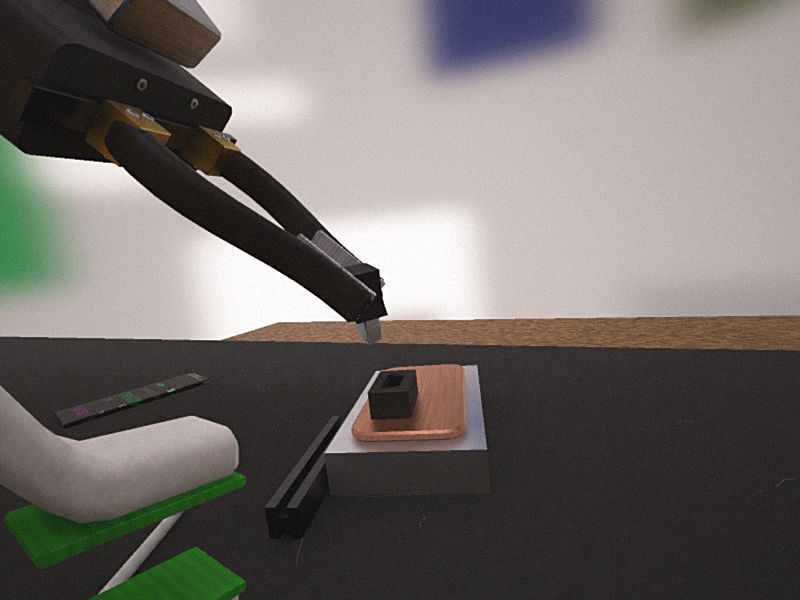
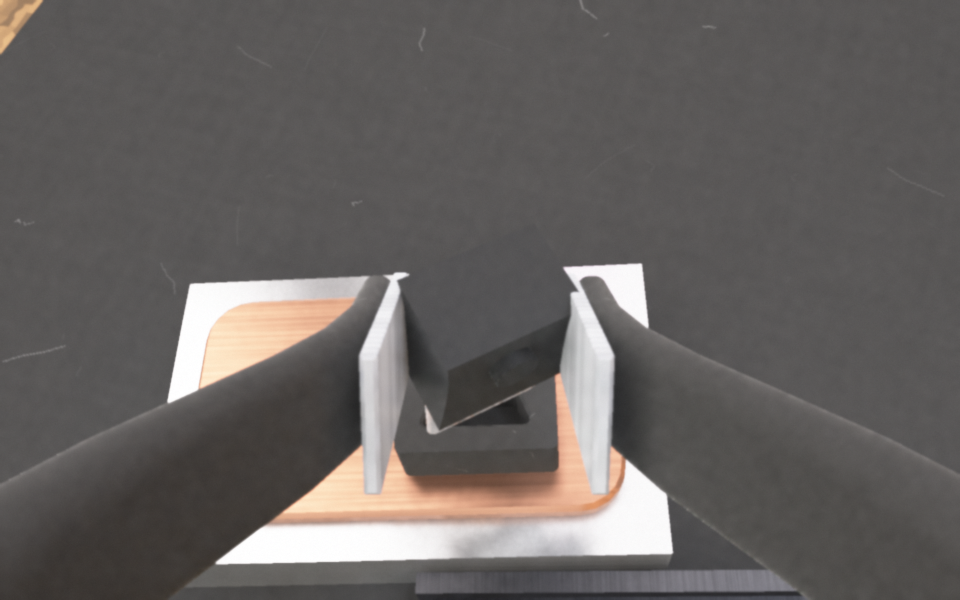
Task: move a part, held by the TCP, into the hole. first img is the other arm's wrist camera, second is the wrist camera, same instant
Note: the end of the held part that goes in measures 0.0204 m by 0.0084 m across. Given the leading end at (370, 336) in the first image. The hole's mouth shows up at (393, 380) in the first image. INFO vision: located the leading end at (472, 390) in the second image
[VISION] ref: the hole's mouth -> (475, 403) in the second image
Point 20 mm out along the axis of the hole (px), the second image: (465, 356)
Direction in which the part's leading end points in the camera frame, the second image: [-0.09, 0.48, 0.87]
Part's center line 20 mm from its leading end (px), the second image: (483, 337)
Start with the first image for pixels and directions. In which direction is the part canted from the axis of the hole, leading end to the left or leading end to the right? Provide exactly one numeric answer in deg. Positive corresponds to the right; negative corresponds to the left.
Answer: 4
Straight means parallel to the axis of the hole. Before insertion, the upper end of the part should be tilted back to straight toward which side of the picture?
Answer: Right
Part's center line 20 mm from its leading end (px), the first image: (362, 297)
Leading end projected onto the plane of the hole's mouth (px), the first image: (376, 382)
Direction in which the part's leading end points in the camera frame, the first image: [0.17, 0.94, 0.30]
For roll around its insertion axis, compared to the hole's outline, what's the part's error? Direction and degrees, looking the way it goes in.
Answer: Counterclockwise 29°
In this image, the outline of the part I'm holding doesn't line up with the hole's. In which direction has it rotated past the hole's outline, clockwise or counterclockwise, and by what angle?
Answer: Counterclockwise, 29°.
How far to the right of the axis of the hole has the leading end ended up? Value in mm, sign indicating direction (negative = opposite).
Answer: -8.3
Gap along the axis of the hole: 23.2 mm
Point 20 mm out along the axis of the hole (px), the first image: (388, 340)
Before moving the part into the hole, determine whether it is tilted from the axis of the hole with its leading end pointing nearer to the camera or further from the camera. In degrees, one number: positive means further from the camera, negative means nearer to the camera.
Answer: 9
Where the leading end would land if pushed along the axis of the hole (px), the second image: (483, 443)
